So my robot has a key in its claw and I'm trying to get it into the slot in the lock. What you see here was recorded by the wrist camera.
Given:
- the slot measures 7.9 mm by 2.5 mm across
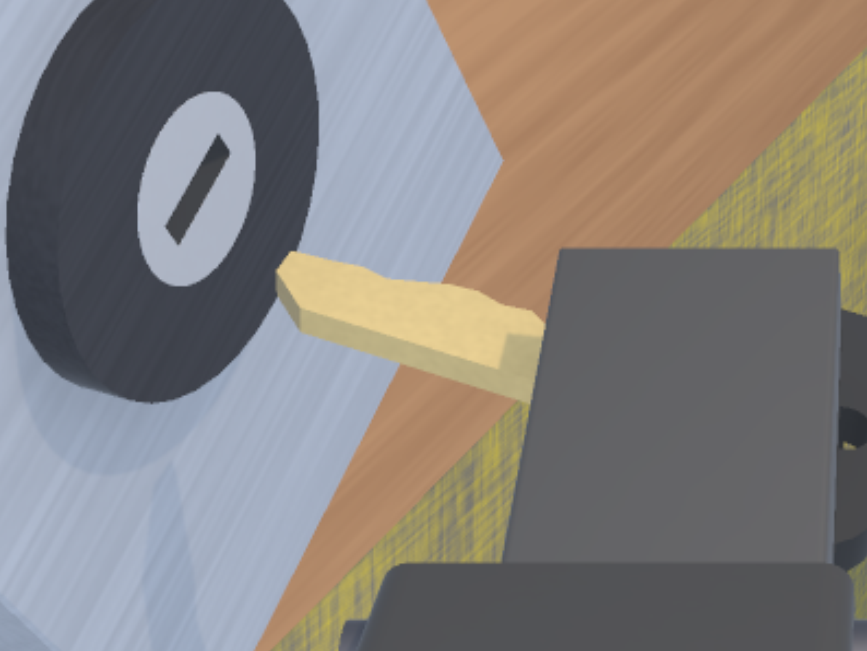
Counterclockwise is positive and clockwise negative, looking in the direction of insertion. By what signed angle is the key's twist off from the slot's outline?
-21°
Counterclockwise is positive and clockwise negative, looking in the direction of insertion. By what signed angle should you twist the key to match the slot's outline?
+21°
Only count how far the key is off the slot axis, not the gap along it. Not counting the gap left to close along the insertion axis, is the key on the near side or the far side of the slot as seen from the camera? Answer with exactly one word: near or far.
far
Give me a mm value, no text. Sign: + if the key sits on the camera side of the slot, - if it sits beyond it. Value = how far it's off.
-1.4
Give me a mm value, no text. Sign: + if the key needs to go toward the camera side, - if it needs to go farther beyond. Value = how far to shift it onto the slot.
1.4
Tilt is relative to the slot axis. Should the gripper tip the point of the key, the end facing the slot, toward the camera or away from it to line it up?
Away from it
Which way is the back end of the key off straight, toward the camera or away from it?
Away from the camera, by 11°.
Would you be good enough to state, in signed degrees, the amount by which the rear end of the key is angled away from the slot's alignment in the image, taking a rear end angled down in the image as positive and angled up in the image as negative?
+3°
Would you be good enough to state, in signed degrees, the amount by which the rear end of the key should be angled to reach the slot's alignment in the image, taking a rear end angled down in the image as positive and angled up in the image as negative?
-3°
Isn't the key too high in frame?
No
